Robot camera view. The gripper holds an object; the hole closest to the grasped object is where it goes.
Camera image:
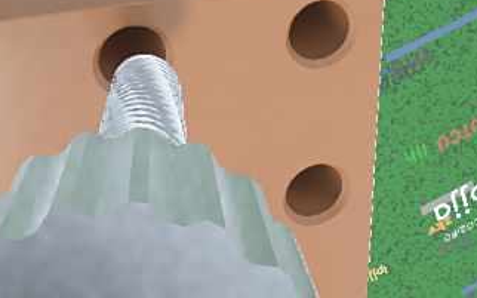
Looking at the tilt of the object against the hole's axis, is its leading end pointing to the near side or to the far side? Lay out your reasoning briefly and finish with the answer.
If it were straight, the object would be seen about 37° from end-on
It's seen about 19° from end-on
Its rear end leans 37 - 19 = 18° to the near side, so its leading end points to the far side
Answer: Far side
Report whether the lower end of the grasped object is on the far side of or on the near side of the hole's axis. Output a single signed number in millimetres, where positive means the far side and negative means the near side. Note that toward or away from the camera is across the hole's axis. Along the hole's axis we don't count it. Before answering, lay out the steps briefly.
Leading end at (145,88), hole at (133,60)
Gap along the axis ≈ 14.6 mm
Pushed straight in, it lands at (136,59)
Its miss has a component of 0.4 px to the near side
Scale that way ≈ 2.86 px/mm
Offset = 0.4 / 2.86 = 0.1 mm
Answer: -0.1
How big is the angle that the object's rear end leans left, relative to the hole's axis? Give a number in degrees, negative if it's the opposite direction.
8
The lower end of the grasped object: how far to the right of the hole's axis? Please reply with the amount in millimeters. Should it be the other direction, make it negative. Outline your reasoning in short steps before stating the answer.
Leading end at (145,88), hole at (133,60)
Gap along the axis ≈ 14.6 mm
Pushed straight in, it lands at (136,59)
Its miss has a component of 3.1 px right
Scale that way ≈ 3.27 px/mm
Offset = 3.1 / 3.27 = 0.9 mm
Answer: 0.9
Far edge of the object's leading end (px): (154,120)
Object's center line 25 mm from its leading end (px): (143,126)
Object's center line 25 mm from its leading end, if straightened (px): (167,153)
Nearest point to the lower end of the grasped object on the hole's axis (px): (142,90)
